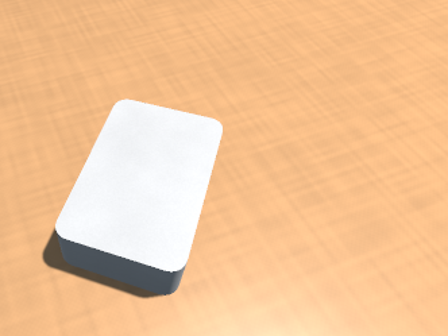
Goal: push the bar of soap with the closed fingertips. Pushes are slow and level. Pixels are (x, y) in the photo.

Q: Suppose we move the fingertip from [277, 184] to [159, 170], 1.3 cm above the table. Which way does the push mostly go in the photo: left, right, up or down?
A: left

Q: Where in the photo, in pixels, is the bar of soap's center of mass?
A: [144, 188]

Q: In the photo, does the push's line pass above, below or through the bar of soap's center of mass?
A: Above it

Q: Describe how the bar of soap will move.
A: It slides, and turns counterclockwise by about 15° (seen from above).
